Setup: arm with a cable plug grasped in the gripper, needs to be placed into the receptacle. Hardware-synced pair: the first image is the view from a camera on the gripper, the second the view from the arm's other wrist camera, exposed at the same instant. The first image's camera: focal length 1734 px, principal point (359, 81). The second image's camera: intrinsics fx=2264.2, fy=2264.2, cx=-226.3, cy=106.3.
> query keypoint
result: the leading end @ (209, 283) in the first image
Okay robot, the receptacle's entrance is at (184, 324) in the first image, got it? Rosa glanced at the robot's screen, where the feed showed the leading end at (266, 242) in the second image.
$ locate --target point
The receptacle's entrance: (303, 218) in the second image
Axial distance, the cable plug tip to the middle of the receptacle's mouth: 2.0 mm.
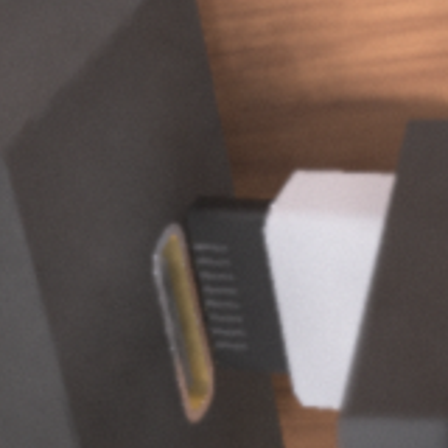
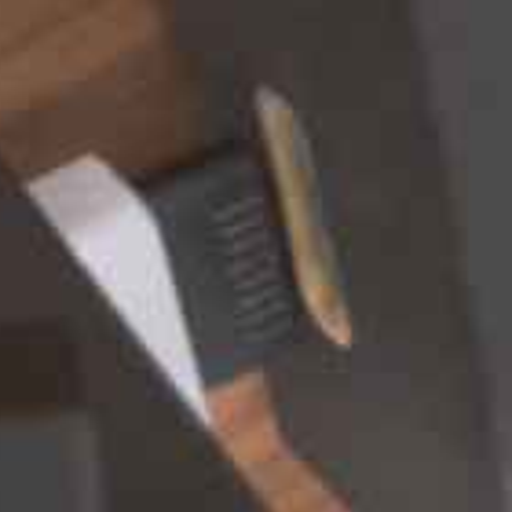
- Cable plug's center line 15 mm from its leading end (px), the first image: (350, 292)
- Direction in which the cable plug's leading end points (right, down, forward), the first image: [-0.94, -0.02, 0.34]
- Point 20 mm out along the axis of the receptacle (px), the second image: (57, 332)
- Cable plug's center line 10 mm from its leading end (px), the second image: (147, 299)
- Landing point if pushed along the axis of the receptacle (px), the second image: (290, 231)
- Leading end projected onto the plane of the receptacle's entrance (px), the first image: (191, 282)
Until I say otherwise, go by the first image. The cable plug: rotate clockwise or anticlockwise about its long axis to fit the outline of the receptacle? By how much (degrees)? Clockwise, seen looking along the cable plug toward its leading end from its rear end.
Anticlockwise, 1°
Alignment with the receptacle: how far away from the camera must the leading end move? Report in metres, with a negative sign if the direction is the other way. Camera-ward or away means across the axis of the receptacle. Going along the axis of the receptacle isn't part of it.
-0.0008
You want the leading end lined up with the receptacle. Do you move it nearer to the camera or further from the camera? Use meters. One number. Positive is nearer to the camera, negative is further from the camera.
+0.0008
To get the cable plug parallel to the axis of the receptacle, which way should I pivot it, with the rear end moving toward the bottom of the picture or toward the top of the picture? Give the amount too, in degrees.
0°
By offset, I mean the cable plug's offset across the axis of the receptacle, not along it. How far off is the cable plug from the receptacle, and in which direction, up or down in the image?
4.2 mm up
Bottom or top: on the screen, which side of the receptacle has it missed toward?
top
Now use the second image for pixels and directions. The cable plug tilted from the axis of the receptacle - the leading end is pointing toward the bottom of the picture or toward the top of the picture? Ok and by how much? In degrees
0°
